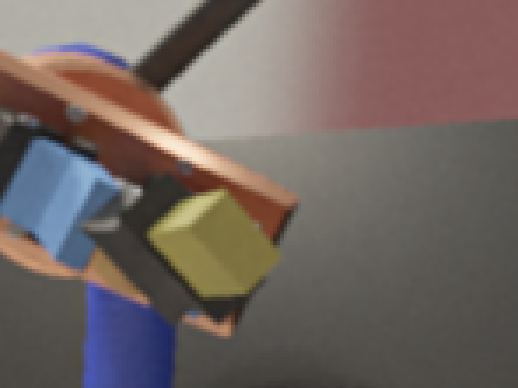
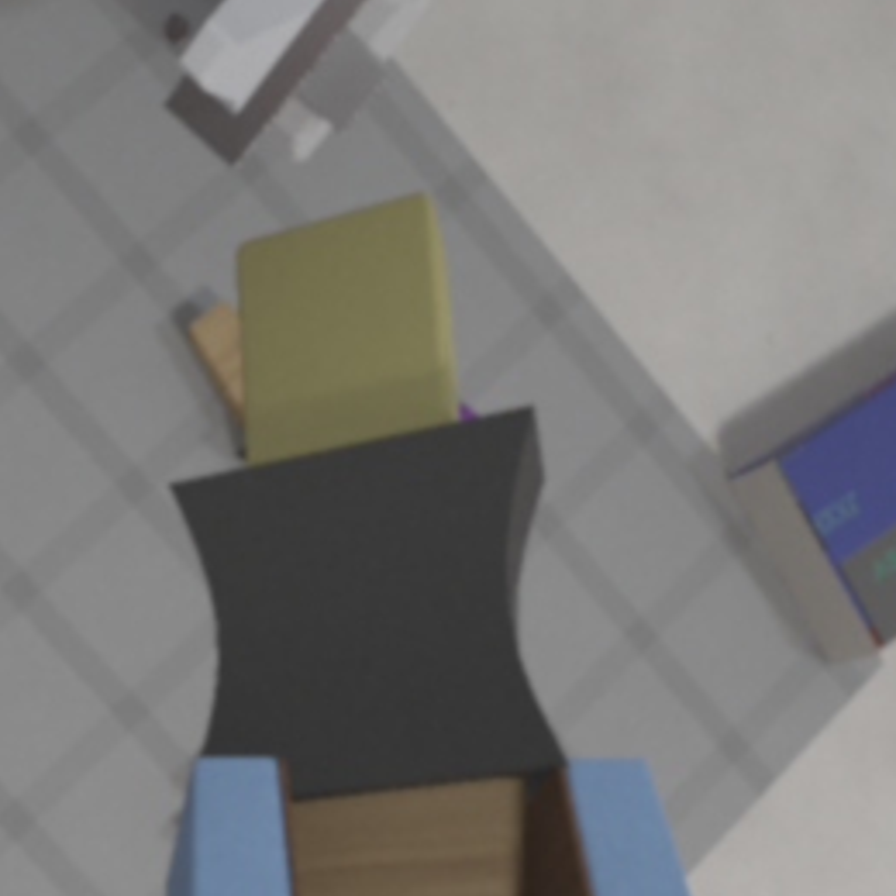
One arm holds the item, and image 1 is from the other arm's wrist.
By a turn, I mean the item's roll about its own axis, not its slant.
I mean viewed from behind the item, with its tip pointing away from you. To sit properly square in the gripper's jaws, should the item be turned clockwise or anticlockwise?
Clockwise
